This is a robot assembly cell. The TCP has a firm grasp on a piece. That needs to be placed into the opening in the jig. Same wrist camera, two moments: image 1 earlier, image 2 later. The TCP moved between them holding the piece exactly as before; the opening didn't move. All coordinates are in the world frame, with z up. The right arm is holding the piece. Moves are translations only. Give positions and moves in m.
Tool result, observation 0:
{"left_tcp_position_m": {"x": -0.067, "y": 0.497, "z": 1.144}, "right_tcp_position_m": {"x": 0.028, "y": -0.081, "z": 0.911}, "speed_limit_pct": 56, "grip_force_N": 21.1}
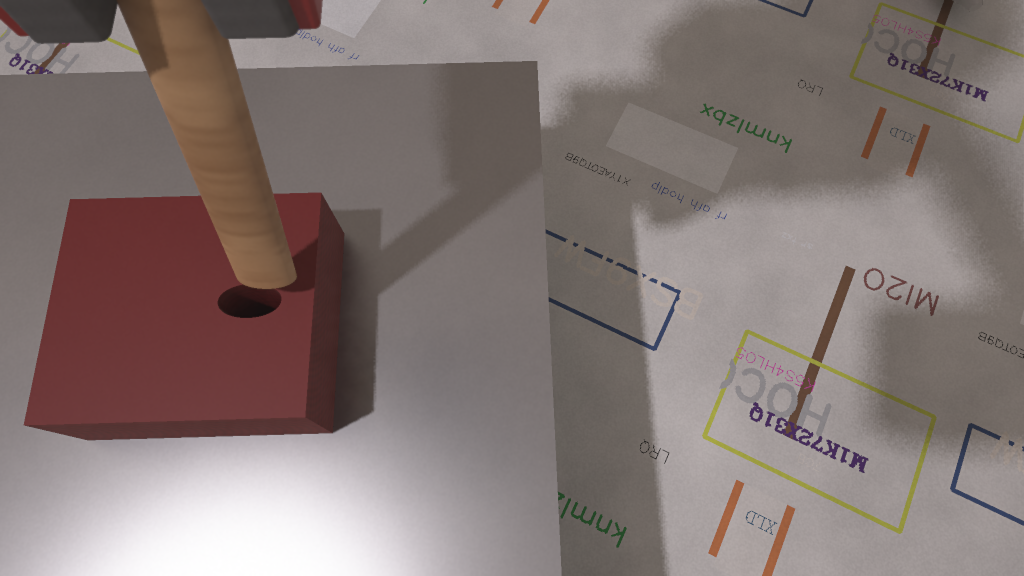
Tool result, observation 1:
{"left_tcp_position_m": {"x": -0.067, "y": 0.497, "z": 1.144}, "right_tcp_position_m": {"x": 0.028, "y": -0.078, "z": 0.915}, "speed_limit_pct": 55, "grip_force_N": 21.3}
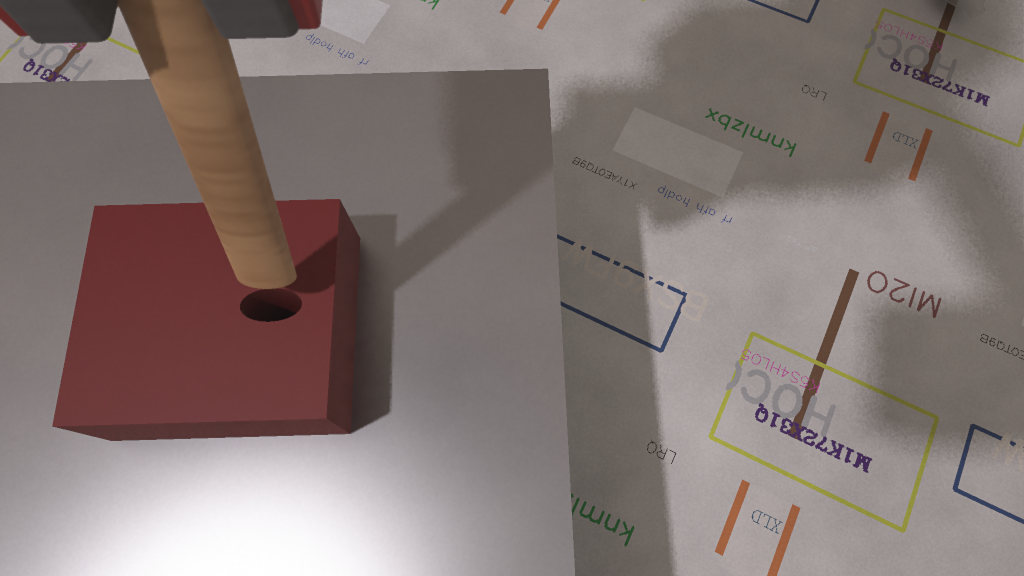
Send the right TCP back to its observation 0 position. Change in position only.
{"x": 0.000, "y": -0.003, "z": -0.004}

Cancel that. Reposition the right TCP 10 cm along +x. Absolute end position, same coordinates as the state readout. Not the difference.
{"x": 0.128, "y": -0.078, "z": 0.915}
